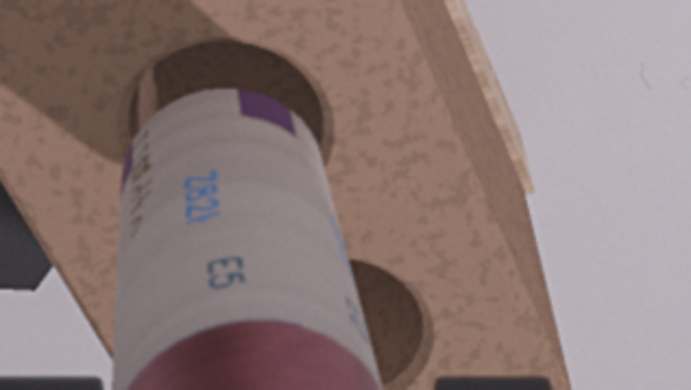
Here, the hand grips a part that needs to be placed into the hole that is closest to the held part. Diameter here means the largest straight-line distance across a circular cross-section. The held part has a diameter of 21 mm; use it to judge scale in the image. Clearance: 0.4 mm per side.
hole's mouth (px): (225, 131)
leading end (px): (222, 180)
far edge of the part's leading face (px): (215, 270)
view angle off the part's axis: 28°
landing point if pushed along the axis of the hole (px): (227, 130)

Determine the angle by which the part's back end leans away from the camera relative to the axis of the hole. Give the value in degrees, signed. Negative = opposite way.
-9

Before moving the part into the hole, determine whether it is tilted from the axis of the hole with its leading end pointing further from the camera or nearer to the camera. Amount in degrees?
further, 9°

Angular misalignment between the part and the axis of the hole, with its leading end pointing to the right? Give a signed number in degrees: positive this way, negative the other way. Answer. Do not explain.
-6

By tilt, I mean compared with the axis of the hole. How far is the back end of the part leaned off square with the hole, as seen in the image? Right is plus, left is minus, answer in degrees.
6°

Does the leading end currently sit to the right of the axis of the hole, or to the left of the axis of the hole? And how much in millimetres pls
right, 0.2 mm
